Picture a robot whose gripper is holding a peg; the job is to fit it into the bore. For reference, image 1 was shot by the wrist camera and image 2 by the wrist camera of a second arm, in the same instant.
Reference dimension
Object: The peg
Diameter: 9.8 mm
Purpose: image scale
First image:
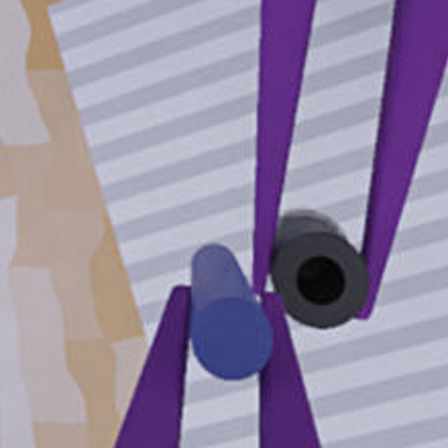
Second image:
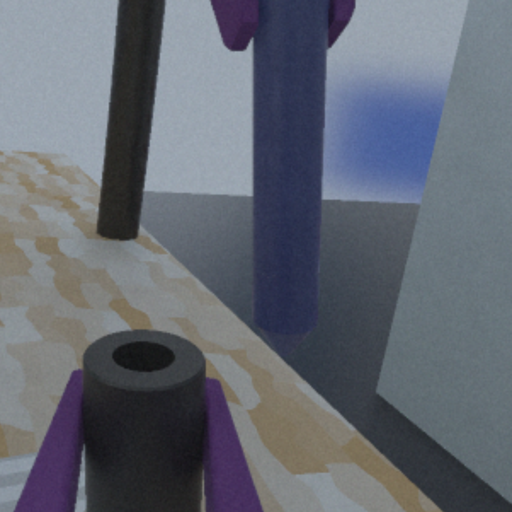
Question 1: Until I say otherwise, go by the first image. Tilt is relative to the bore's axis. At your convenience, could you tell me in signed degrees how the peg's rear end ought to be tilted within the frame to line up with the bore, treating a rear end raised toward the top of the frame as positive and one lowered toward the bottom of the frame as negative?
-2°
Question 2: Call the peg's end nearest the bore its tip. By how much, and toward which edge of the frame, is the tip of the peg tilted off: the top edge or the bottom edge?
2° toward the bottom edge
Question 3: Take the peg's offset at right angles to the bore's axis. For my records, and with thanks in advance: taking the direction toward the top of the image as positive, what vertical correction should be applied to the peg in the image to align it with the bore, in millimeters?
-3.0 mm
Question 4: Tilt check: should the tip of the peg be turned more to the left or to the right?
right
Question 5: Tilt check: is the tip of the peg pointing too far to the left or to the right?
left
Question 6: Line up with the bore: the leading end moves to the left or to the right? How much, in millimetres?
Right, 22.1 mm
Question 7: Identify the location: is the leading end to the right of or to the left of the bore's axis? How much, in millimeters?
Left, 22.1 mm
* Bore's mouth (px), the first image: (320, 280)
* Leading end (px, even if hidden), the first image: (213, 264)
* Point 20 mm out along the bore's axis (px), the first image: (333, 301)
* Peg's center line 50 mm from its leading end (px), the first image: (224, 308)
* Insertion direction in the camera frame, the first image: [0.11, 0.09, 0.99]
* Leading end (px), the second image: (283, 352)
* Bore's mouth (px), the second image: (143, 355)
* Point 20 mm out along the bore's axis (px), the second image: (143, 238)
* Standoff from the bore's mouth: 0.7 mm
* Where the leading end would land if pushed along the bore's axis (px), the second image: (283, 356)
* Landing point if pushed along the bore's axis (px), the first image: (213, 263)
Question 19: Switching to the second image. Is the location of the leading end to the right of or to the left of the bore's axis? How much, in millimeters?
Right, 22.1 mm
